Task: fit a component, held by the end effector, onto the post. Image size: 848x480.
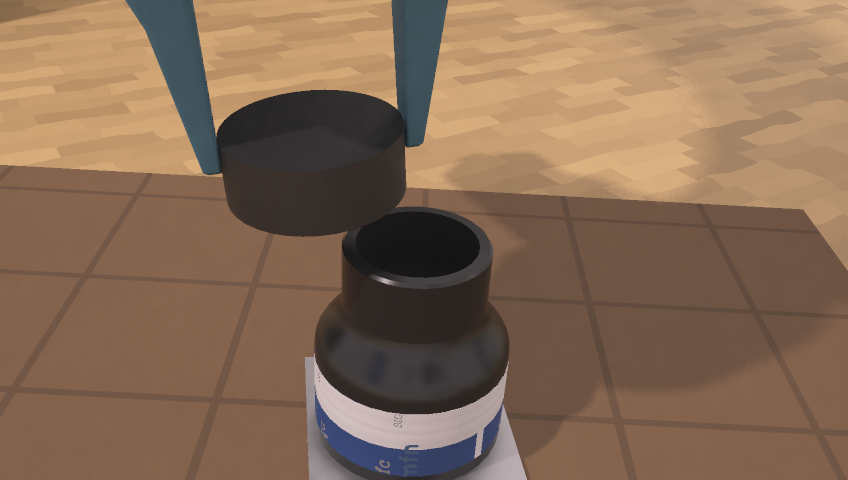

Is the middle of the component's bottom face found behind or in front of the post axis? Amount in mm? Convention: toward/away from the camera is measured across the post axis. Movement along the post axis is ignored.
Behind, 2.0 mm
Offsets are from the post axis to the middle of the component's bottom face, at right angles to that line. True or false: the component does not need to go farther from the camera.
True
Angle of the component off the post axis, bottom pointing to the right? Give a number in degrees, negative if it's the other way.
4
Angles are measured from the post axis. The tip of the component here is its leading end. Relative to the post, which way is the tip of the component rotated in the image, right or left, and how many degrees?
Right, 4 degrees
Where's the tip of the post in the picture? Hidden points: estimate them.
(417, 242)
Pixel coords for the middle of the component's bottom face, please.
(317, 188)
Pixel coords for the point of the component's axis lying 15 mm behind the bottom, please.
(311, 132)
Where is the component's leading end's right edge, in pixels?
(406, 185)
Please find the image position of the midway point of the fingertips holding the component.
(313, 153)
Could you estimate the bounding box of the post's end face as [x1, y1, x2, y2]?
[345, 206, 490, 284]
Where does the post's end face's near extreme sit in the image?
(420, 284)
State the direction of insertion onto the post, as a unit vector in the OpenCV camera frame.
[-0.05, 0.85, 0.53]
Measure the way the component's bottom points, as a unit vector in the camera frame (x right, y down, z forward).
[0.02, 0.84, 0.55]
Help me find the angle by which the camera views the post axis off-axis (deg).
58 deg
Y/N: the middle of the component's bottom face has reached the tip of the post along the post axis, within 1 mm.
No
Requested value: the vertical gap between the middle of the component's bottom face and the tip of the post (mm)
13.4 mm
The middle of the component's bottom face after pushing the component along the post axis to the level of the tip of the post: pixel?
(318, 236)
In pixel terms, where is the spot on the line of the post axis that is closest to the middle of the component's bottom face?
(420, 195)
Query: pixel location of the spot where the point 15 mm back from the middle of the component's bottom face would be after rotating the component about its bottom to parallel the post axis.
(316, 132)
